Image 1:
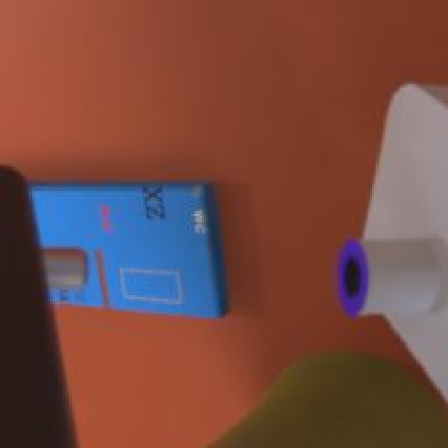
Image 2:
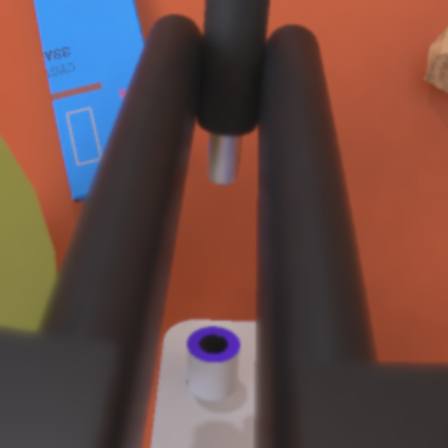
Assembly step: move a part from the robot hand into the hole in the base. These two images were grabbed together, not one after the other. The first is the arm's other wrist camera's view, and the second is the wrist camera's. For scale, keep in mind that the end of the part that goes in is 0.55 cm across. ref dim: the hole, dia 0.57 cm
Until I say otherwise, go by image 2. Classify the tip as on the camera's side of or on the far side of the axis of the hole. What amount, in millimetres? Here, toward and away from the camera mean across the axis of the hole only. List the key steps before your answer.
Image 2: tip at (222, 179), hole at (213, 344)
Image 1: tip at (86, 269), hole at (352, 277)
Let g be the gap along the axis, d the offset away from image 2's camera, and s the offset to the right in image 2
s ≈ 0.3 mm
In image 2 it looks 28.0 mm out along the axis: 0.72 g + 0.69 d = 28.0
In image 1 it looks -1.6 mm across the axis (down is positive): -0.5 d - 0.87 s = -1.6
Solving: g = 36.3 mm, d = 2.7 mm
=> far side, 2.7 mm
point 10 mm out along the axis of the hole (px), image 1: (284, 279)
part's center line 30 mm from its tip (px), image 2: (236, 12)
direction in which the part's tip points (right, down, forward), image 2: [-0.08, 0.93, 0.36]
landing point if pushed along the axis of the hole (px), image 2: (215, 334)
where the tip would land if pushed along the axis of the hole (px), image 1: (344, 265)
